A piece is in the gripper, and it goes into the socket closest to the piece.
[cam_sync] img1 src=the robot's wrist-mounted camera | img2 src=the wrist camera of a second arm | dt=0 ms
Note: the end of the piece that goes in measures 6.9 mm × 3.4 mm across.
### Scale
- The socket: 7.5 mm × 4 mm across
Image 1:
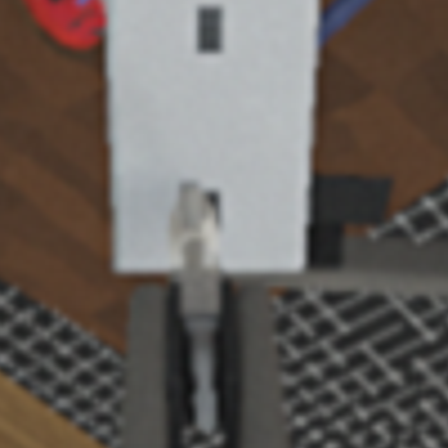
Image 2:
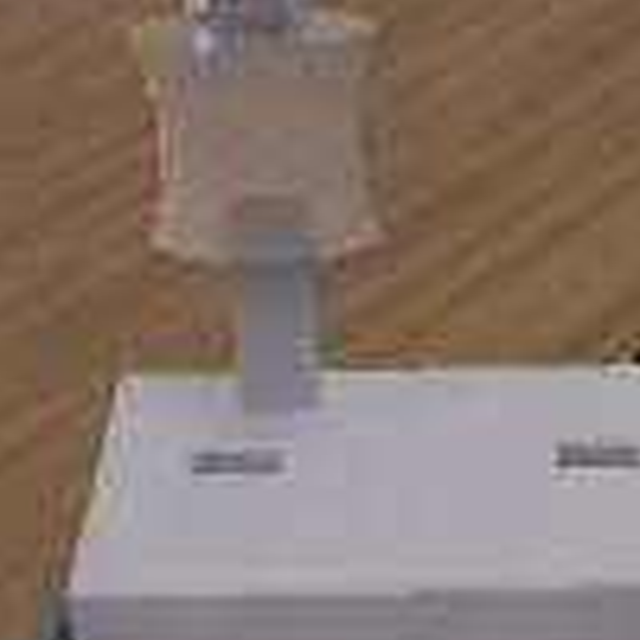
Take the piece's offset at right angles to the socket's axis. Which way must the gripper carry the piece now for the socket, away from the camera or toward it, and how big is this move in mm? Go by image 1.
Away from the camera, 4 mm.
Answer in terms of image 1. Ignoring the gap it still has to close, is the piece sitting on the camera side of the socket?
Yes
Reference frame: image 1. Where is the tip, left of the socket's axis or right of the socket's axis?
Left
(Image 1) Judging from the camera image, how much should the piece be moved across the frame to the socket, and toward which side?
3 mm toward the right
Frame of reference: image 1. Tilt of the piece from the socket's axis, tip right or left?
Left
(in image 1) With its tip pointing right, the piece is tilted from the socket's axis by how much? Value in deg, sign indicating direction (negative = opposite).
-2
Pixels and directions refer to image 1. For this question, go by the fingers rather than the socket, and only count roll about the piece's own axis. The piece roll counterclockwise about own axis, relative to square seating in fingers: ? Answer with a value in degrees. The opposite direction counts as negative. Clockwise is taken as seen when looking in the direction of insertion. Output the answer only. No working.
0
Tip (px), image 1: (189, 199)
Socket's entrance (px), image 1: (207, 212)
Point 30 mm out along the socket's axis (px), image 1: (210, 295)
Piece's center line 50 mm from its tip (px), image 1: (201, 357)
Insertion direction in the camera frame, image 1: [-0.03, -0.50, 0.87]
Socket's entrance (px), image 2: (236, 459)
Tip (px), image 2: (282, 401)
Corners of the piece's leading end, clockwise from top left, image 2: (244, 392), (322, 389), (321, 410), (242, 413)
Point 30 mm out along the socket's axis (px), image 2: (203, 130)
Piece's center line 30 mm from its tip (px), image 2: (254, 68)
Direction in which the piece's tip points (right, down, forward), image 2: [0.01, 0.75, 0.66]
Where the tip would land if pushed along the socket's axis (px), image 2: (285, 439)
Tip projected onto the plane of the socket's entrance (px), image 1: (189, 190)
